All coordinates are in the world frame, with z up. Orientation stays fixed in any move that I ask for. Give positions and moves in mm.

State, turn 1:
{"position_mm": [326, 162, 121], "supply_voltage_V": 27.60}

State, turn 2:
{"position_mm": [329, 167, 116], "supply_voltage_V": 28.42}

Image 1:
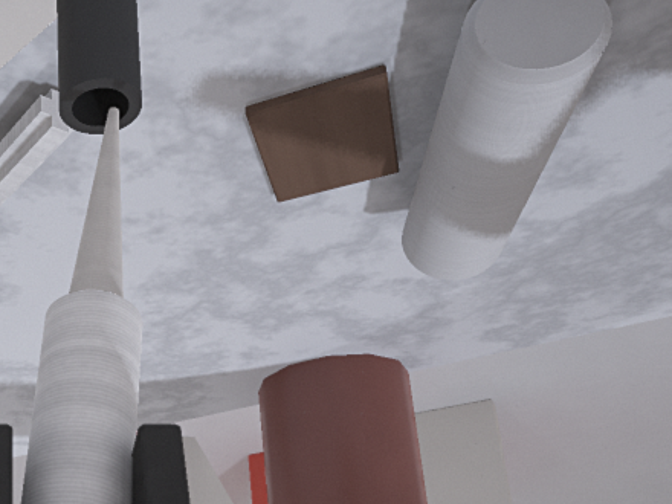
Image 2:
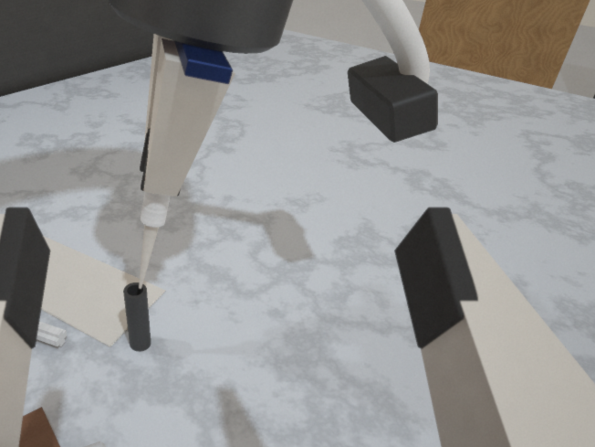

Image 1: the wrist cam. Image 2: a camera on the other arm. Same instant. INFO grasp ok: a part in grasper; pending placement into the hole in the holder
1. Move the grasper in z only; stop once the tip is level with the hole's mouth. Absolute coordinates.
[329, 167, 113]

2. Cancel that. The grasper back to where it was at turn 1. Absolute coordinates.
[326, 162, 121]

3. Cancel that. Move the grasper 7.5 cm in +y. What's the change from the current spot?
[0, 75, 0]
